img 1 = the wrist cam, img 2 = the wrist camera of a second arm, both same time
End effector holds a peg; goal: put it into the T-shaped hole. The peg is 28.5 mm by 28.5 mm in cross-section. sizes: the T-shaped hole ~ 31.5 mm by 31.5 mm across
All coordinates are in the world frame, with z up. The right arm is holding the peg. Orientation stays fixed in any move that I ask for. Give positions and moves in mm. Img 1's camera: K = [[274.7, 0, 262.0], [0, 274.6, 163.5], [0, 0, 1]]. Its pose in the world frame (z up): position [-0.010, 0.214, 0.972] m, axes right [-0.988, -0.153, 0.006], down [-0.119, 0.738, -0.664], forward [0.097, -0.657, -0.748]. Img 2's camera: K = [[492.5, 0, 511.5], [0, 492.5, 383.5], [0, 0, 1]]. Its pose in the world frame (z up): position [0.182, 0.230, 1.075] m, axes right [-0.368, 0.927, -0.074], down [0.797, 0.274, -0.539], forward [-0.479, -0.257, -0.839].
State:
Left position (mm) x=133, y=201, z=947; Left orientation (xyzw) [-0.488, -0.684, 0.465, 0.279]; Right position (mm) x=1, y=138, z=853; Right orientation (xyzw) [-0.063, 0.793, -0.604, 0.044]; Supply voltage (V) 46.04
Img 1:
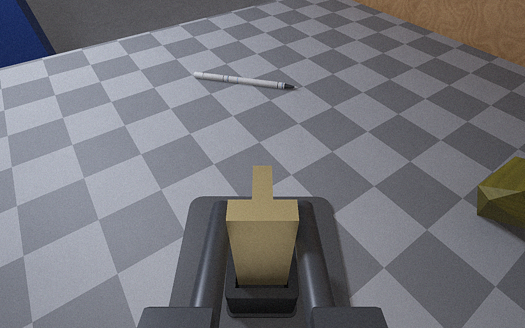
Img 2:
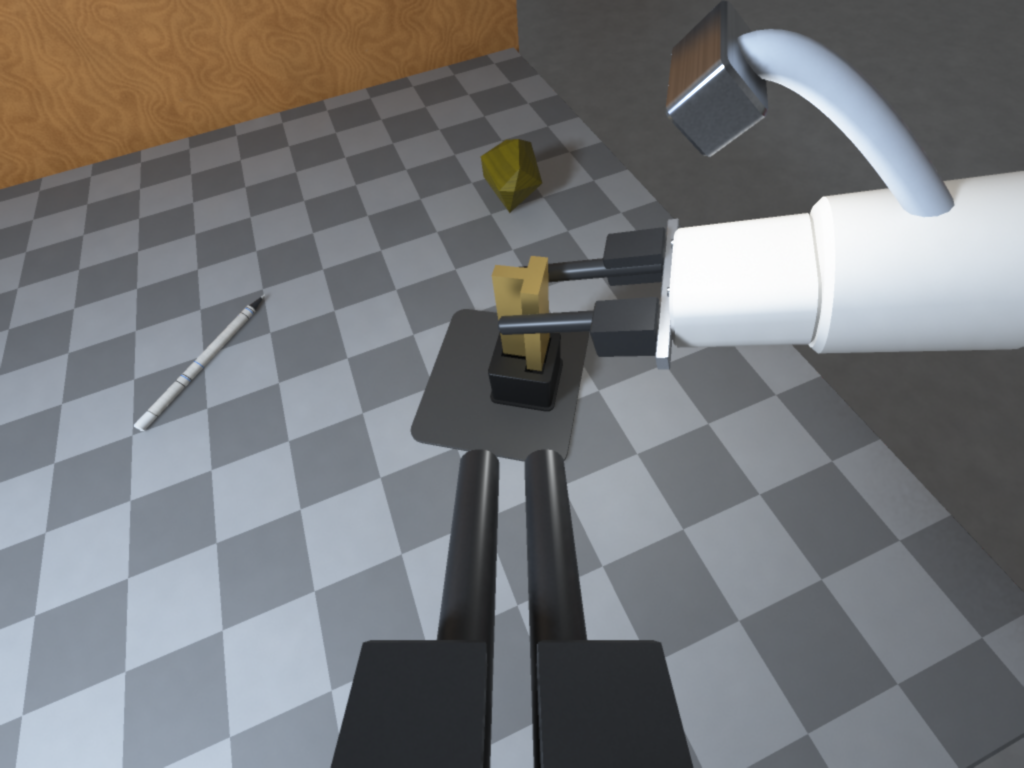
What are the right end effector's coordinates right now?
x=1, y=138, z=853
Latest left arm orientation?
[-0.488, -0.684, 0.465, 0.279]
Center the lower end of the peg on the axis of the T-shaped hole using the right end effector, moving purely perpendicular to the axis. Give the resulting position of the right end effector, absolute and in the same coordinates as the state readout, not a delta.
x=1, y=138, z=853
